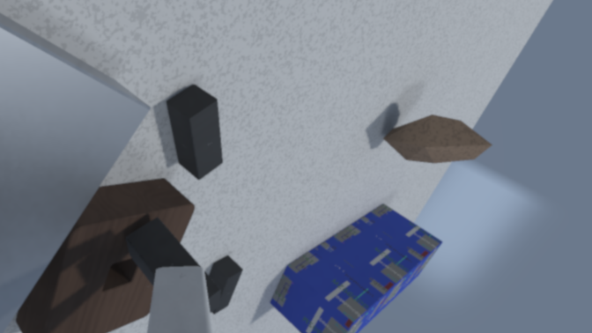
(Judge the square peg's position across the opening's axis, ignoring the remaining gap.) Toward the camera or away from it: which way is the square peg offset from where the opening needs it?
Toward
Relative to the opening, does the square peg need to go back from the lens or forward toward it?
Back from the lens, 12 mm.
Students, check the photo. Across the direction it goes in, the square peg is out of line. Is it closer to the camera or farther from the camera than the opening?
Closer
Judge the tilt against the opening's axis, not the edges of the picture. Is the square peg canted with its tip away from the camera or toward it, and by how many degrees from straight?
Tip toward the camera, 4°
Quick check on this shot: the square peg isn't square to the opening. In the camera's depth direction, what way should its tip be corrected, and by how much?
Away from the camera, 4°
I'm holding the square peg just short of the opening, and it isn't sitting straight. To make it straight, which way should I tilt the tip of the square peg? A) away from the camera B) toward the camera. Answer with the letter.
A
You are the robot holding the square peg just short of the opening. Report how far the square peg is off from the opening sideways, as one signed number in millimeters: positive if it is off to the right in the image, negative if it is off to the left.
+12 mm
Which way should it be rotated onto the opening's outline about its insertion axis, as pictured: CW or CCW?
CW
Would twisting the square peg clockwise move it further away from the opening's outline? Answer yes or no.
No
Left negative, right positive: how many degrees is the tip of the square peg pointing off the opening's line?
3°
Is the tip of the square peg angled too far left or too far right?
Too far right
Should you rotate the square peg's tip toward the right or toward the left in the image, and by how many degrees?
Toward the left, 3°
